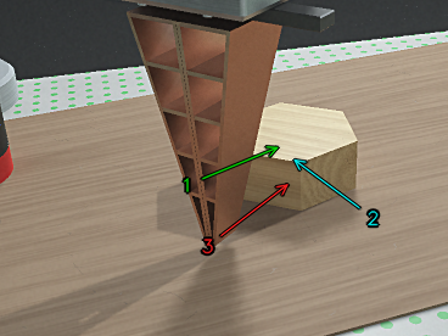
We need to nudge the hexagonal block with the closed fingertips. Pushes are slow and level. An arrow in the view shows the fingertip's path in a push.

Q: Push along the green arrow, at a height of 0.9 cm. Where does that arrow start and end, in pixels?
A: From [202, 178] to [277, 147]

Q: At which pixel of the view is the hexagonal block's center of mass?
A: [290, 153]

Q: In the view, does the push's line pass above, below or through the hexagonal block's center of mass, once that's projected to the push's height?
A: Above it

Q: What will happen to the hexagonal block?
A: It slides, and turns clockwise by about 40° (seen from above).
